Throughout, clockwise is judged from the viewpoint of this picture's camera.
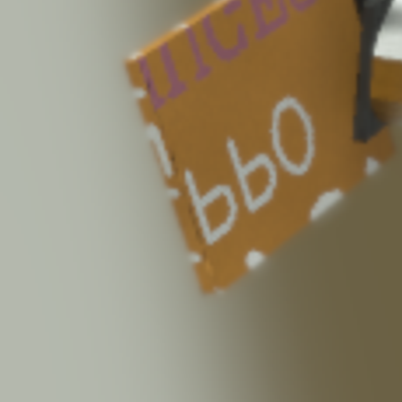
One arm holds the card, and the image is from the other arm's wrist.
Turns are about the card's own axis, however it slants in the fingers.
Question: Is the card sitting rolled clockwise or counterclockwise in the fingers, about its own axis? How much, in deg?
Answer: 21° counterclockwise
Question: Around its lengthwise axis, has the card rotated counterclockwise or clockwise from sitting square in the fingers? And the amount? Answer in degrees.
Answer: 21° counterclockwise
